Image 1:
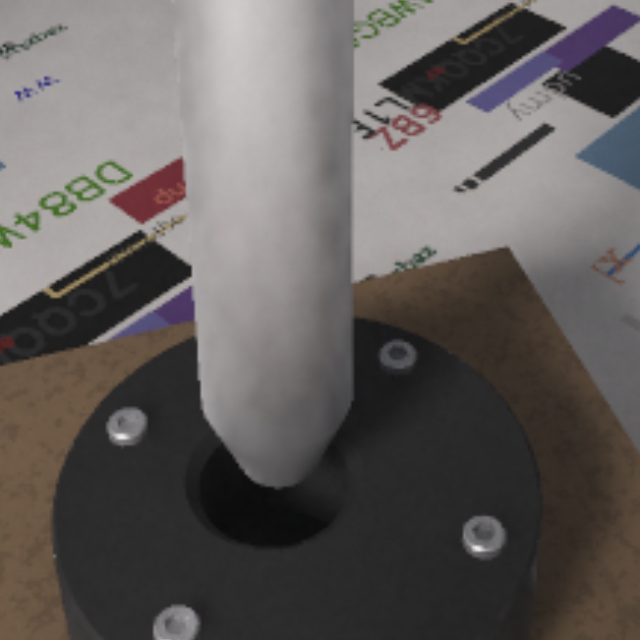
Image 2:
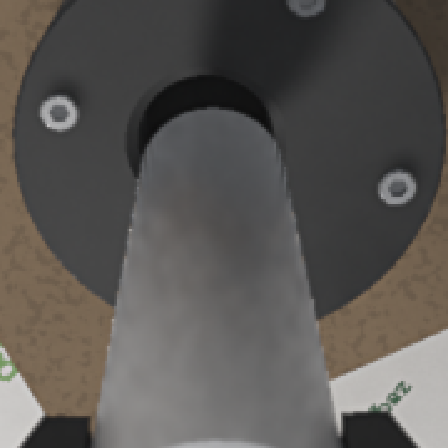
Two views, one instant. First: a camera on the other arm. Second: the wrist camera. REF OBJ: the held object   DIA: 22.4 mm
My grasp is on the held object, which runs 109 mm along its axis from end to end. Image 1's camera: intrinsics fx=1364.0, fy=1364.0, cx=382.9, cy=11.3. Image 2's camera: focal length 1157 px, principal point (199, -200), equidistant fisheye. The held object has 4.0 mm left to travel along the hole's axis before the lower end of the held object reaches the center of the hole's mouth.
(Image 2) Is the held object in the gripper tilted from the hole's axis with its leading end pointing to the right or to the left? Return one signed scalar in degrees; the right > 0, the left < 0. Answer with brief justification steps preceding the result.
Leading end at (212, 151)
50 mm back along its center line: (213, 269)
If it were straight, that would be at (213, 282)
The difference has a component of 0.8 px to the right
At about 8.02 px/mm, that's 0.8 / 8.02 = 0.1 mm
Its back end leans asin(0.1 / 50) = 0° that way
Answer: 0
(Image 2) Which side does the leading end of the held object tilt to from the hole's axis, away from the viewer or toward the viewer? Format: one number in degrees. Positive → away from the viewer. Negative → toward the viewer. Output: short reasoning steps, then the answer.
Leading end at (212, 151)
50 mm back along its center line: (213, 269)
If it were straight, that would be at (213, 282)
The difference has a component of 12.7 px toward the viewer
At about 7.01 px/mm, that's 12.7 / 7.01 = 1.8 mm
Its back end leans asin(1.8 / 50) = 2° that way, so its leading end points away from the viewer
Answer: 2
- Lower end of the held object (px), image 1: (279, 456)
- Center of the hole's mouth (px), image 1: (273, 474)
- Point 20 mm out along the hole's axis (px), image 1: (269, 382)
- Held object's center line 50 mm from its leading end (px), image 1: (270, 193)
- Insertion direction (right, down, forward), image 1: [-0.01, 0.85, 0.52]
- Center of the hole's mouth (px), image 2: (206, 143)
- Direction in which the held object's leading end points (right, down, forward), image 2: [0.01, -0.01, 1.00]
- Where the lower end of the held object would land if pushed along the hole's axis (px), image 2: (212, 143)
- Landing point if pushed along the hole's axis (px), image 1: (280, 474)
